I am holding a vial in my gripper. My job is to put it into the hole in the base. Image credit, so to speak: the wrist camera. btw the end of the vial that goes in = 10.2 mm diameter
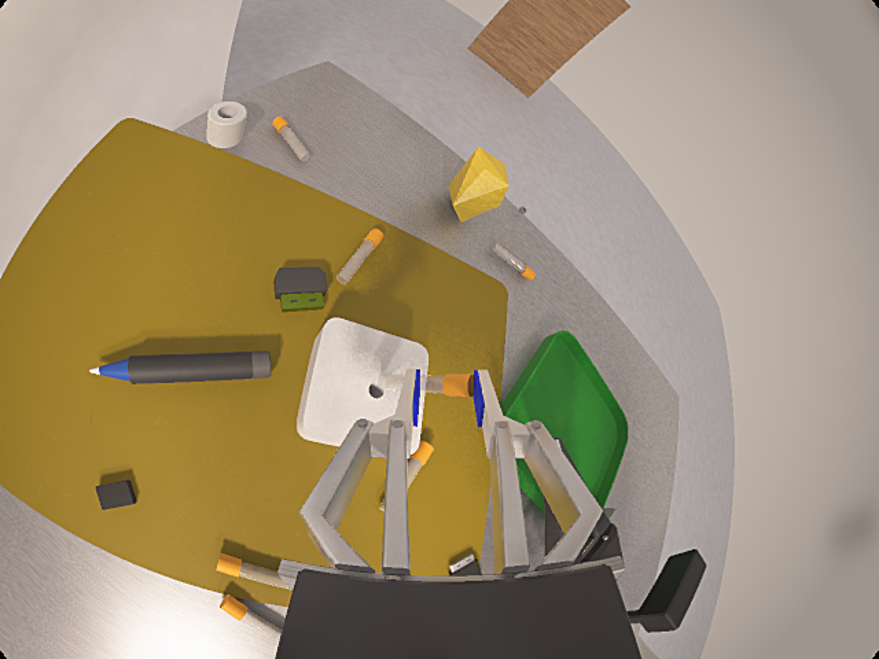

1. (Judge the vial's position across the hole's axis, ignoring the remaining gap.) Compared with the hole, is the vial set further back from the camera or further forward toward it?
Further back
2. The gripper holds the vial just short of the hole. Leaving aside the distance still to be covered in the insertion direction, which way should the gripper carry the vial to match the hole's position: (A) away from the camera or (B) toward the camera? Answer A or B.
B
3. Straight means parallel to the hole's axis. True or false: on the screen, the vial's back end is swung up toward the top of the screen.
False
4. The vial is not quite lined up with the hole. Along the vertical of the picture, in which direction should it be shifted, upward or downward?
Downward
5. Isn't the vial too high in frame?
Yes
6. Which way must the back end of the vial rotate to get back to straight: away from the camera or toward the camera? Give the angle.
Toward the camera, 26°
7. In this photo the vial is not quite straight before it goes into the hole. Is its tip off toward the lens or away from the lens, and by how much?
Toward the lens, 26°
